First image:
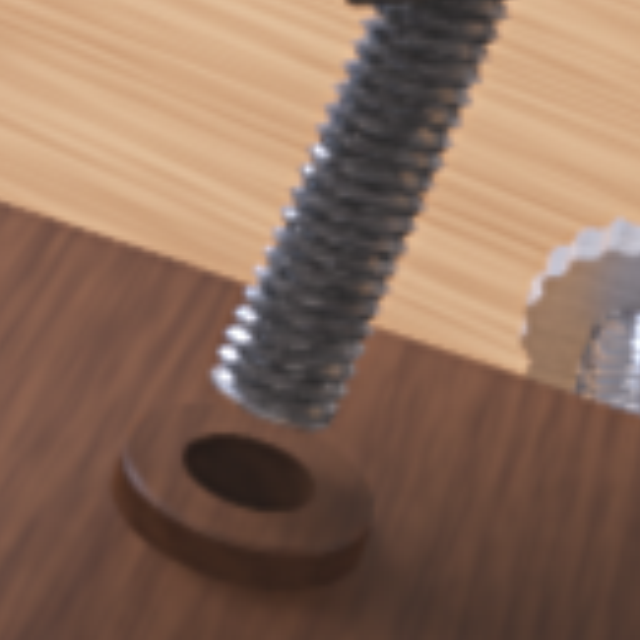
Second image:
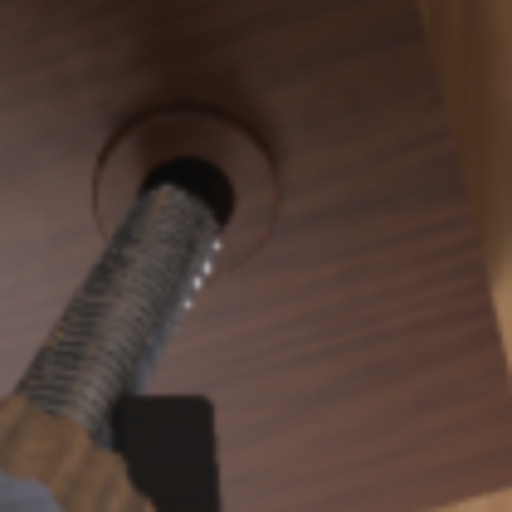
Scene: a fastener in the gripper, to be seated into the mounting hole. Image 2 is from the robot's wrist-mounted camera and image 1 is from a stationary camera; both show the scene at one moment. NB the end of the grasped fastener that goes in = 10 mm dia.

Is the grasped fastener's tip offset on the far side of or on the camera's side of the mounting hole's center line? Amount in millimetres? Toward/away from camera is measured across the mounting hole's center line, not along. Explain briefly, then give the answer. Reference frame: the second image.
The second image: leading end at [172, 229], mounting hole at [186, 201]
The first image: leading end at [270, 403], mounting hole at [248, 472]
Let g be the gap along the axis, d the offset away from the second image's camera, and s the offset to the right in the second image
s ≈ -1.6 mm
In the second image it looks 2.8 mm out along the axis: 0.42 g + 0.91 d + 0.01 s = 2.8
In the first image it looks 5.5 mm out along the axis: 0.85 g + 0.17 d - 0.49 s = 5.5
Solving: g = 5.4 mm, d = 0.6 mm
So: Far side, 0.6 mm

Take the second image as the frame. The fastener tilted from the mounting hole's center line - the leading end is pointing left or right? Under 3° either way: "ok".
Right

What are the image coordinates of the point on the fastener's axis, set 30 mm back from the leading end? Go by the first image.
[422, 46]

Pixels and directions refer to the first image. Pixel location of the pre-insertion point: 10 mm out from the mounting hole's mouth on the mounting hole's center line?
[281, 363]

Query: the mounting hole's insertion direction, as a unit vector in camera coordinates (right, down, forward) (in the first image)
[-0.15, 0.88, 0.45]

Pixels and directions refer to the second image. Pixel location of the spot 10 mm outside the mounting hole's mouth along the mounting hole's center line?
[188, 244]

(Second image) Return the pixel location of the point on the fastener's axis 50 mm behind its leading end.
[12, 510]

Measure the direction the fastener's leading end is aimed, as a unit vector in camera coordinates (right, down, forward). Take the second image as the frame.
[0.34, -0.44, 0.83]

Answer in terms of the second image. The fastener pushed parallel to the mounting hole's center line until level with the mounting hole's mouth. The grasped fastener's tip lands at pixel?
[171, 206]

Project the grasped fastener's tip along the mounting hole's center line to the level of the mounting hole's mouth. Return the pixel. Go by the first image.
[252, 461]
